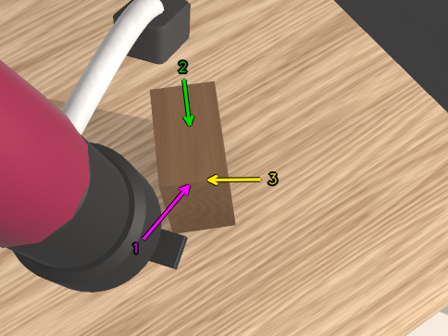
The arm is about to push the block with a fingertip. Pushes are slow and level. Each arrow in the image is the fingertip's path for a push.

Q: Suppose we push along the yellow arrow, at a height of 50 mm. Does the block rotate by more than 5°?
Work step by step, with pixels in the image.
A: The push goes from (259, 179) to (209, 180).
In the image, it goes mostly left.
The center of mass is at (193, 158). Projected to the push's height, it's at (191, 148).
The push's line passes below the center of mass.
Pushing left, below the center of mass, turns it clockwise.
Answer: Yes.
